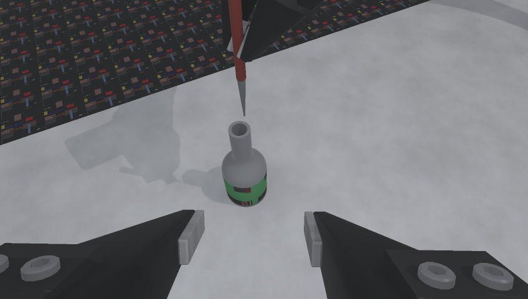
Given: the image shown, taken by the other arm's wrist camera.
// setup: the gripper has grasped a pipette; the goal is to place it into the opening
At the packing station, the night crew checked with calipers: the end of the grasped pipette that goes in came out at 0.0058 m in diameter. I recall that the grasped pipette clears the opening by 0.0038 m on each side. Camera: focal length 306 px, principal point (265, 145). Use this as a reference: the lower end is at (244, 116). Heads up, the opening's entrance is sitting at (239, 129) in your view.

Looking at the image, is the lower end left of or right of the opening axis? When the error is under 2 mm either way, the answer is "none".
right

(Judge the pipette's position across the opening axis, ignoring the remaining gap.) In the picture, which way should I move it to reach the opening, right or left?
left

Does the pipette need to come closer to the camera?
No.

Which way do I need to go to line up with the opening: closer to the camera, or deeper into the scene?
Deeper into the scene.
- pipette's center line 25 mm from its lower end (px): (242, 91)
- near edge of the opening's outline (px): (239, 135)
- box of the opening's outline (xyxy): [231, 123, 247, 135]
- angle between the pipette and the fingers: 34 degrees
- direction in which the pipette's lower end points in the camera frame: [0.00, 0.58, 0.82]
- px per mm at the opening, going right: 1.2
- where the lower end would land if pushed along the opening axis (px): (246, 138)
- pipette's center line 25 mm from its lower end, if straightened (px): (242, 92)
